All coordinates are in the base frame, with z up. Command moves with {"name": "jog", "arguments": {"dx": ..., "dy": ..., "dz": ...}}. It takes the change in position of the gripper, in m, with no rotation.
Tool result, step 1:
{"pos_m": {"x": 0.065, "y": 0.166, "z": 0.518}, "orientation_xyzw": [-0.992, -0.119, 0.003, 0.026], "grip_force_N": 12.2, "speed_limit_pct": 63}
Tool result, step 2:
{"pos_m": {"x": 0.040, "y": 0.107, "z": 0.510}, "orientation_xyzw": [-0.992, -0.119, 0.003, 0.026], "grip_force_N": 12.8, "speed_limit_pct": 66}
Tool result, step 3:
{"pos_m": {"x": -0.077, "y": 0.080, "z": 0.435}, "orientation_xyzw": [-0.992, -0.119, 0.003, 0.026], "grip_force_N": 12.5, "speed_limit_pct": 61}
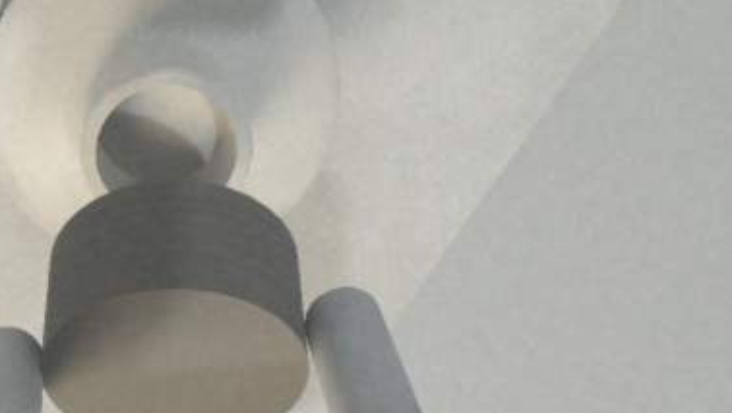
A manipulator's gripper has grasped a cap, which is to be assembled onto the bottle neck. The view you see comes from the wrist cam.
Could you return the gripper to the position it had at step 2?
{"name": "jog", "arguments": {"dx": 0.117, "dy": 0.027, "dz": 0.075}}
